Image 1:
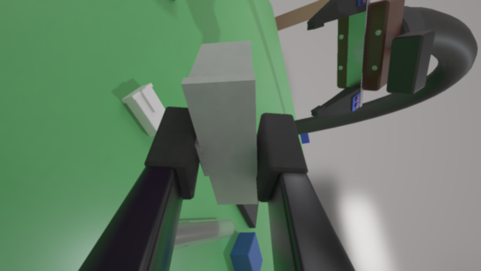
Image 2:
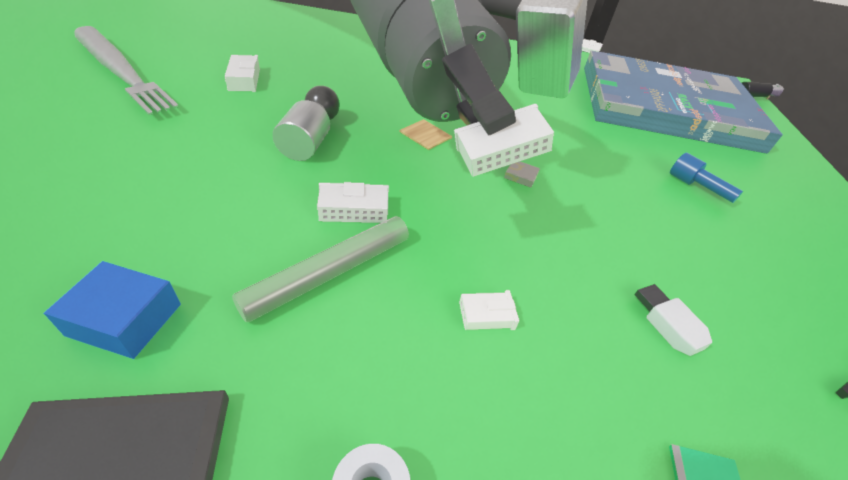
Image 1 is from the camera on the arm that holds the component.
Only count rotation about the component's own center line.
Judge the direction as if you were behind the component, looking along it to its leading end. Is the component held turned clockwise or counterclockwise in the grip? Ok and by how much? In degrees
Counterclockwise, 9°

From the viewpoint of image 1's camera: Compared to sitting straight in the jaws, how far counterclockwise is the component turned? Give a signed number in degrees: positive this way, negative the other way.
9

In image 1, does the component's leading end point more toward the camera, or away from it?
Away

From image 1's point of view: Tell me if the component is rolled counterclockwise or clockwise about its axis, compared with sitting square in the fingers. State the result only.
Counterclockwise

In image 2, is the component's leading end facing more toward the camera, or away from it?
Toward
